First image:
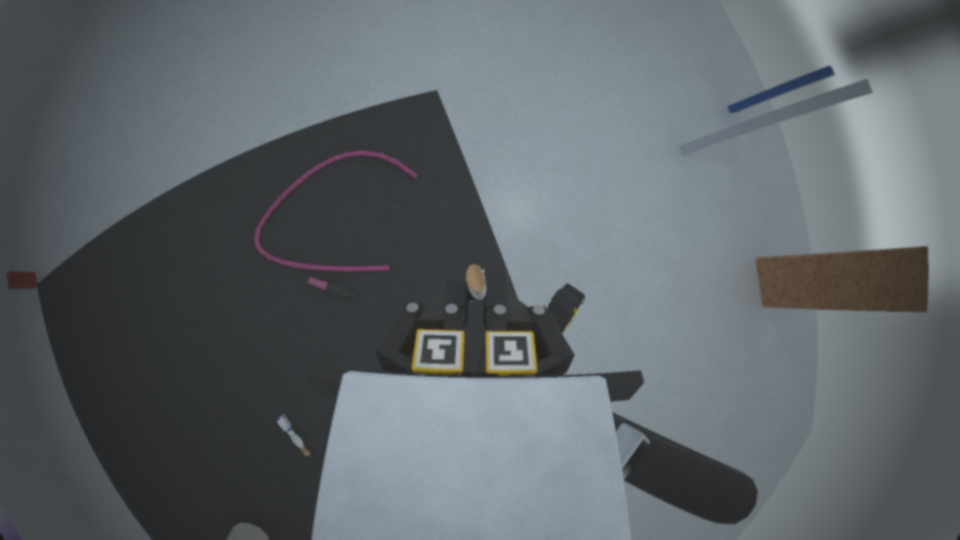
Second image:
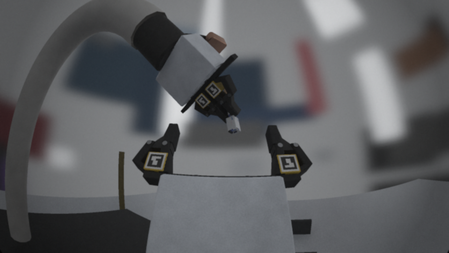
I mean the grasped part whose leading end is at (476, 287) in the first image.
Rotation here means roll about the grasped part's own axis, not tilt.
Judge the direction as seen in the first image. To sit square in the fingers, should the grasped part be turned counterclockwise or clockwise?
clockwise
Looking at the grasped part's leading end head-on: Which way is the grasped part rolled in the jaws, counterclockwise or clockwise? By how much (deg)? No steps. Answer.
17 degrees clockwise
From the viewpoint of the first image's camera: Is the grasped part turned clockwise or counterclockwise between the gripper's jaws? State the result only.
counterclockwise
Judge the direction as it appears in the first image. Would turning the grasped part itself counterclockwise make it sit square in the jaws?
no
